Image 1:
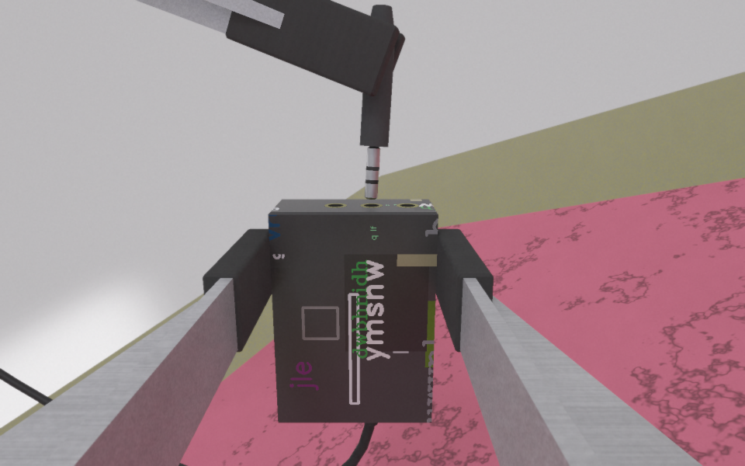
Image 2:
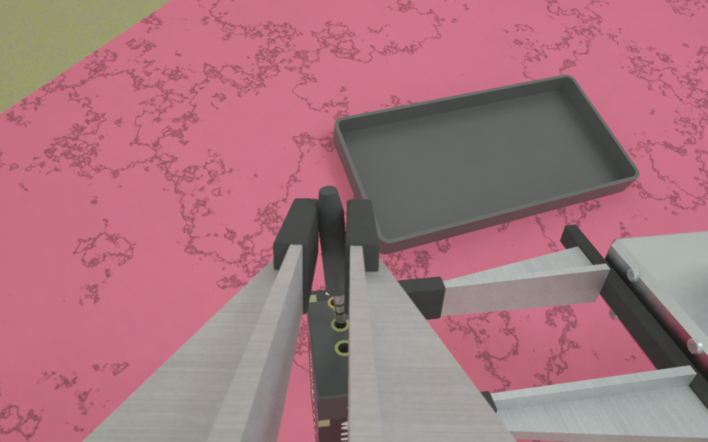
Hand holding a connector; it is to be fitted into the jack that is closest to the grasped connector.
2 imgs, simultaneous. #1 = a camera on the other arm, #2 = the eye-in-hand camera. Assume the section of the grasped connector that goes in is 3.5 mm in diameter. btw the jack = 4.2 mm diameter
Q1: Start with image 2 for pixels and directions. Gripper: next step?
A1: Swing the connector's tail end 5 deg right and 3 deg to the near side, pivoting on its tip. Then guide it straight in.
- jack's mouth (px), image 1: (371, 205)
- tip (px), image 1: (370, 199)
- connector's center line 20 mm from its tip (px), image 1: (375, 123)
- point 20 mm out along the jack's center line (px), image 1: (371, 130)
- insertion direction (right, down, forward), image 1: [0.00, 0.97, 0.25]
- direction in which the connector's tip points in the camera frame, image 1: [-0.06, 0.98, 0.18]
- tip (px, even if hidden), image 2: (341, 320)
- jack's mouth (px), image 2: (340, 324)
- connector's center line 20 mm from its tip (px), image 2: (336, 273)
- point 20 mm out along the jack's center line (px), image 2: (340, 279)
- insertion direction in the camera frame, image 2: [-0.02, 0.80, 0.61]
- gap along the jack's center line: 2 mm
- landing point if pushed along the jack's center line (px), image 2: (341, 324)
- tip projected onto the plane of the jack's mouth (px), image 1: (370, 205)
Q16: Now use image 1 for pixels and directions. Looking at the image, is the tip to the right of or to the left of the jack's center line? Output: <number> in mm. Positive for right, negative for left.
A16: 0
